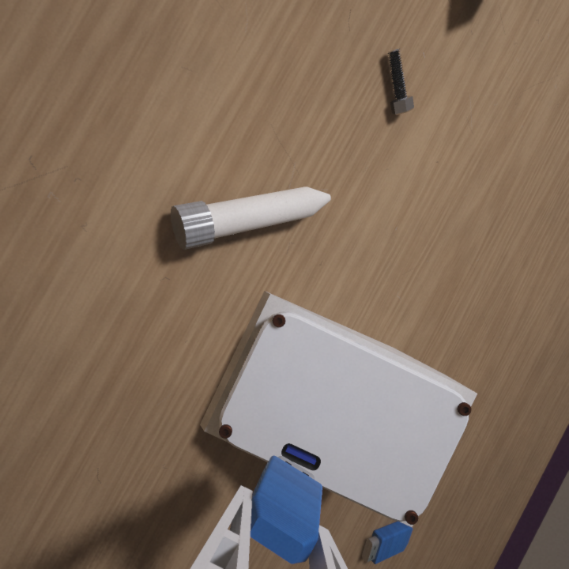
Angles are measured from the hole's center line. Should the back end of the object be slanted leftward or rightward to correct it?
It should be slanted rightward.
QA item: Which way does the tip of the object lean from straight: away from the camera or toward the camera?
The tip leans 6° away from the camera.
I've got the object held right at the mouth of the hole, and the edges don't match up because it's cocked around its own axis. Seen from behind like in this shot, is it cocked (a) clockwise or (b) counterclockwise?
a
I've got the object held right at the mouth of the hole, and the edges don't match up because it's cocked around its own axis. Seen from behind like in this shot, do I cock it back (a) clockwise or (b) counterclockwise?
b
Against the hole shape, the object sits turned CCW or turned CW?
CW
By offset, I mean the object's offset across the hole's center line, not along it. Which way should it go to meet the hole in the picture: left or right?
Right
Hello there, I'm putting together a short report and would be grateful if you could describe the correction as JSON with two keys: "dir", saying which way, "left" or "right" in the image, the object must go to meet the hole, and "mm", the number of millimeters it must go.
{"dir": "right", "mm": 3.7}
